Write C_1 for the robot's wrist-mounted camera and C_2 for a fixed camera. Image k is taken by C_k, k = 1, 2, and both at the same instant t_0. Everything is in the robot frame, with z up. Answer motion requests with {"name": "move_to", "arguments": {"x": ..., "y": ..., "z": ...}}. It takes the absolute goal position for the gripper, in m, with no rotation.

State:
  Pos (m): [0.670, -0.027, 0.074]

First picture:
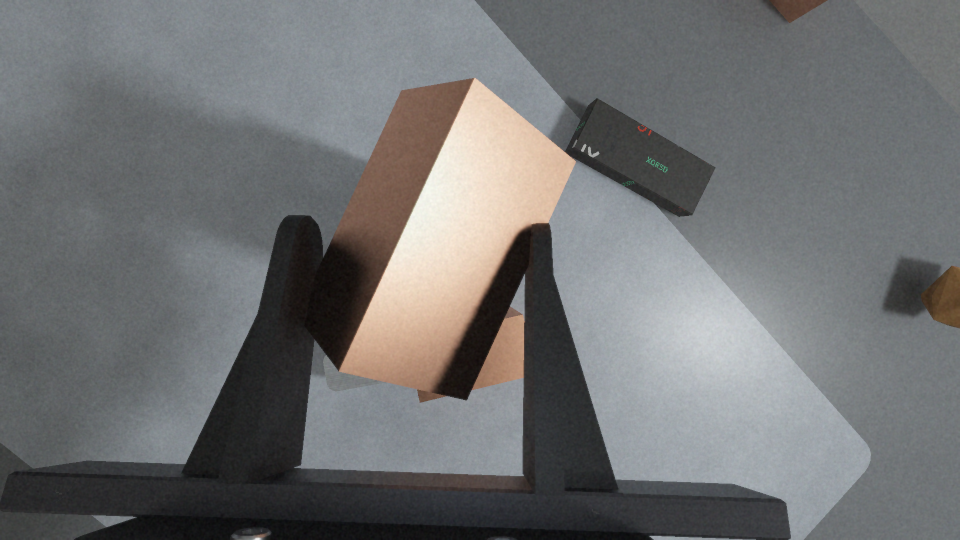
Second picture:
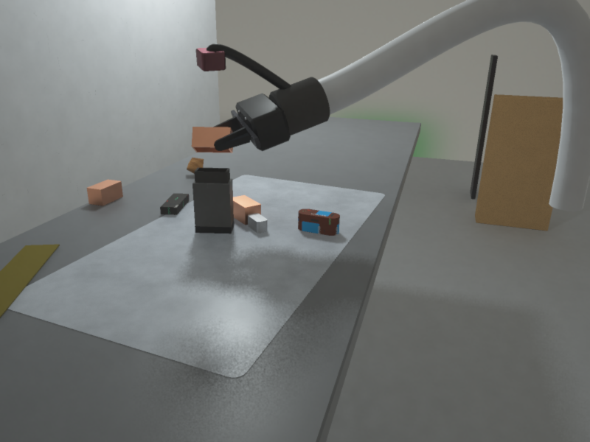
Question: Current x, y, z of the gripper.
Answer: [0.670, -0.027, 0.074]

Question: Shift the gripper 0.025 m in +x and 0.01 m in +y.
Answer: {"name": "move_to", "arguments": {"x": 0.695, "y": -0.017, "z": 0.074}}
